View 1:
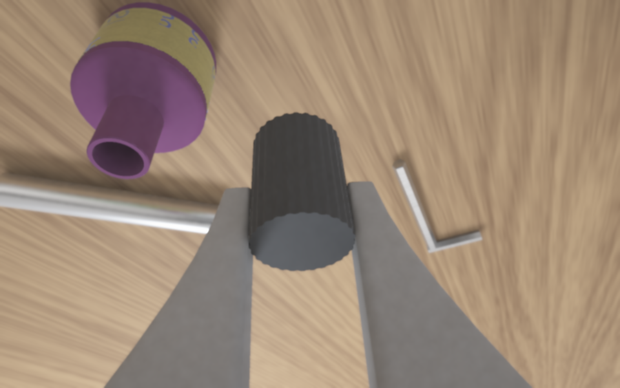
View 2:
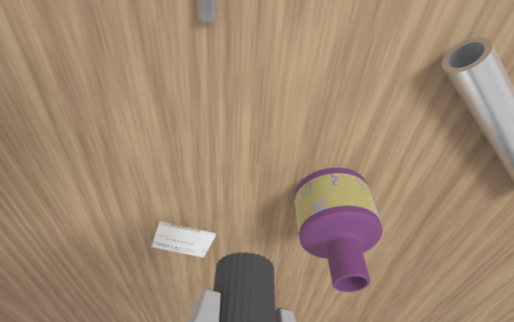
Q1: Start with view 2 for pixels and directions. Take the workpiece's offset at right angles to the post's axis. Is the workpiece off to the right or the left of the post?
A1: It's off to the left.

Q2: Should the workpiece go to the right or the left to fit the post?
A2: It should go to the right.

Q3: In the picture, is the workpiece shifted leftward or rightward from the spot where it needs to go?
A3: It's shifted leftward.

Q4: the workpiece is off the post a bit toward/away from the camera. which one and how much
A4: toward, 23.0 mm

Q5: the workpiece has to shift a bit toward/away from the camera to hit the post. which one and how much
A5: away, 23.0 mm
